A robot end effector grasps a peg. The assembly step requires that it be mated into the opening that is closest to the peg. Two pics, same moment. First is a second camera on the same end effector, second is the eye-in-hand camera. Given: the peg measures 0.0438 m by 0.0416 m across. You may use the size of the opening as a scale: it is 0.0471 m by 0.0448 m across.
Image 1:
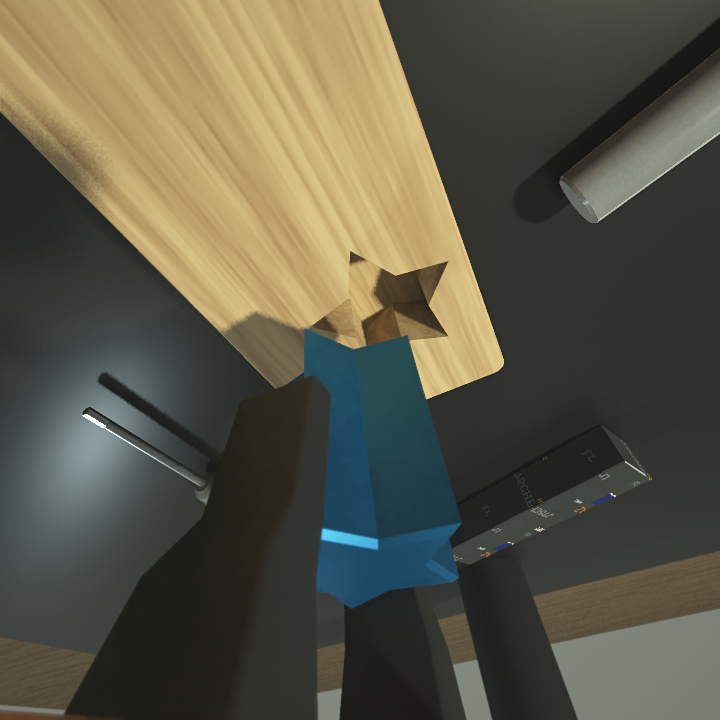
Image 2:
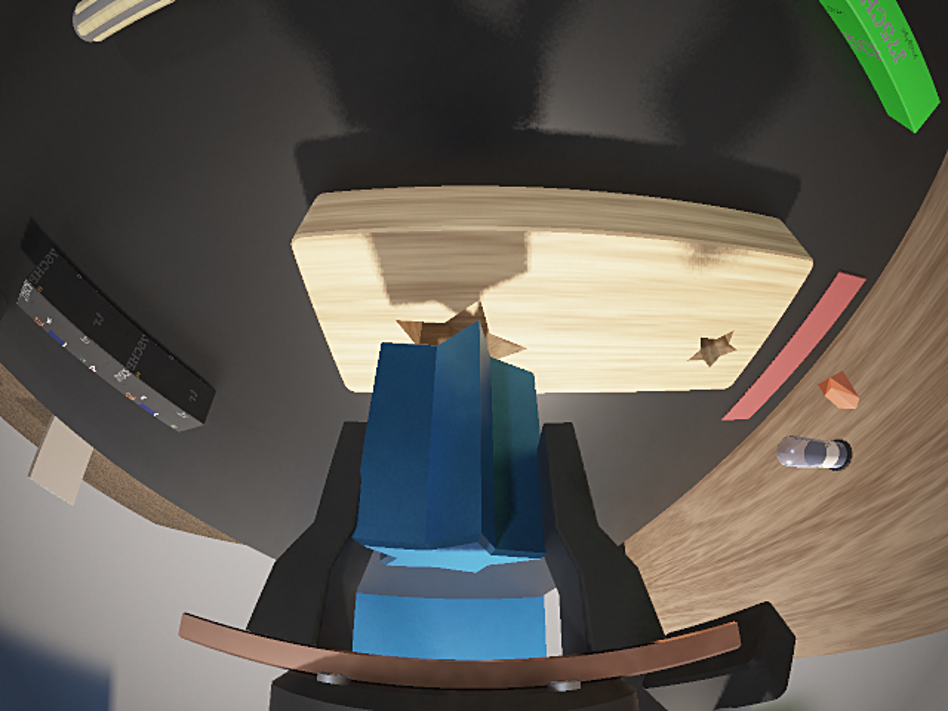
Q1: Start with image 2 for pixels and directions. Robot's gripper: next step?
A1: Move the peg 1 mm right and 16 mm away from the camera. Then guide it straight in.
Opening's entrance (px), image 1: (386, 313)
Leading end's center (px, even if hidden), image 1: (346, 379)
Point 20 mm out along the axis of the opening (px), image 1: (396, 354)
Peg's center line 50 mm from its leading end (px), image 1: (364, 556)
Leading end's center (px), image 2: (453, 369)
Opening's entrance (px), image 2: (457, 348)
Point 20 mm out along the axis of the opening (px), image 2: (456, 396)
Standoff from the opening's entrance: 21 mm
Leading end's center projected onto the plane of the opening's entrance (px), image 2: (455, 316)
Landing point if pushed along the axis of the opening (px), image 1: (342, 333)
